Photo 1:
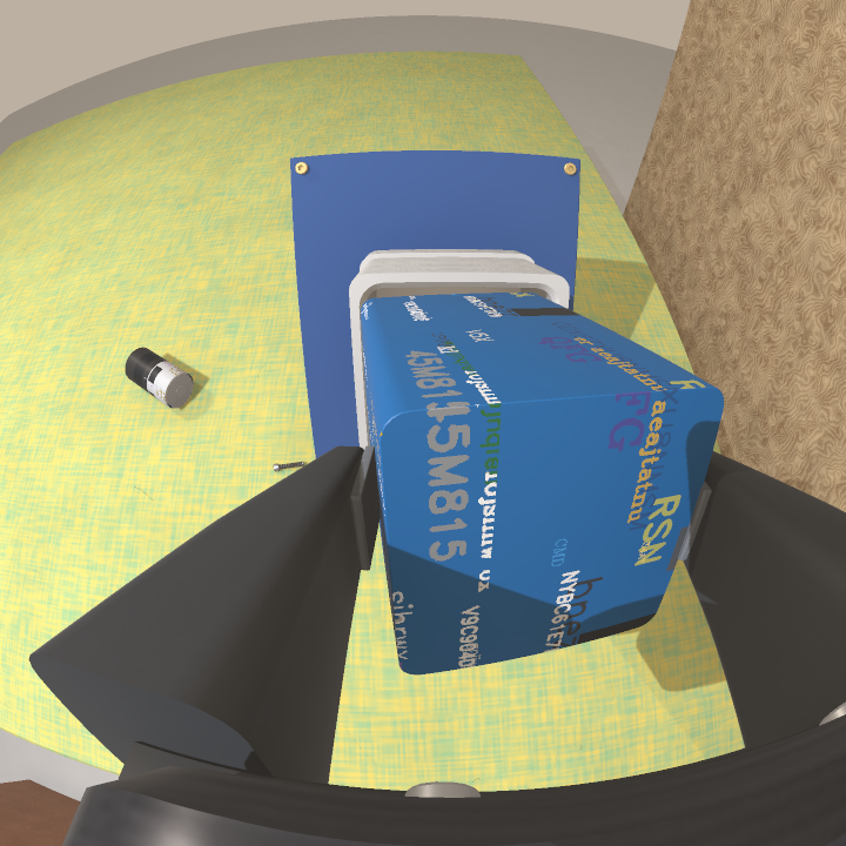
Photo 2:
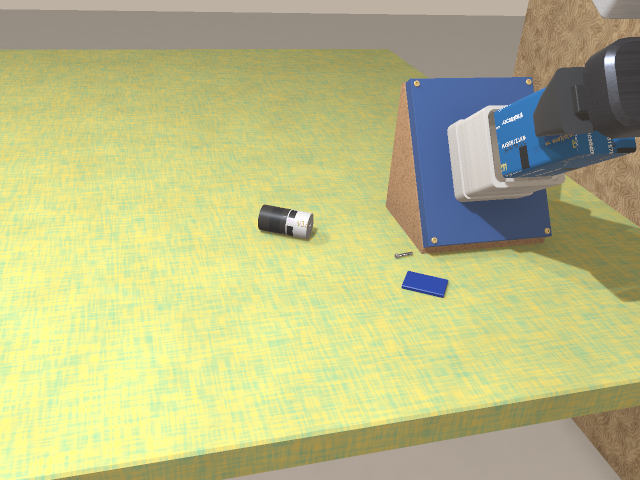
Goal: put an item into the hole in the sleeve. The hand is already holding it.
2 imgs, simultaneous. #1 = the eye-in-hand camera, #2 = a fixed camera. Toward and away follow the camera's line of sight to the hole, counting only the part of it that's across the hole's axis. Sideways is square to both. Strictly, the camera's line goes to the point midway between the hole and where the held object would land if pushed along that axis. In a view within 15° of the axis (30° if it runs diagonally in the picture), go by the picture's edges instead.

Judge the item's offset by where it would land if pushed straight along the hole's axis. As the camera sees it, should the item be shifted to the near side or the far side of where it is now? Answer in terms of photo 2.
the far side

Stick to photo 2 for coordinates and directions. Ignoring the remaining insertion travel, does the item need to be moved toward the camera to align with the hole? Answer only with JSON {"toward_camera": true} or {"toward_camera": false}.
{"toward_camera": false}

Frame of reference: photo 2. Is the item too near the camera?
Yes

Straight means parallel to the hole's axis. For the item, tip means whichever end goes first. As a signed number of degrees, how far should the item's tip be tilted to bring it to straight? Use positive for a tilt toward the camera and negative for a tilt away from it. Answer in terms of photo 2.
-7.2°

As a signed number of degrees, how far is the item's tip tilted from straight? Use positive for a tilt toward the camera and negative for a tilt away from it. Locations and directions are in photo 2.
+7.2°

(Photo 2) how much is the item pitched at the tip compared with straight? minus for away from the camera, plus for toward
+7.2°

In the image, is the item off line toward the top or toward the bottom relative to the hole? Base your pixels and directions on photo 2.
Toward the top

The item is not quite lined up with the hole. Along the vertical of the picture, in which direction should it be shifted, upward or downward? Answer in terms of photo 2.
Downward

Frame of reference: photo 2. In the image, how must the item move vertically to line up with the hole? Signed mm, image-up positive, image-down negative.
-1 mm
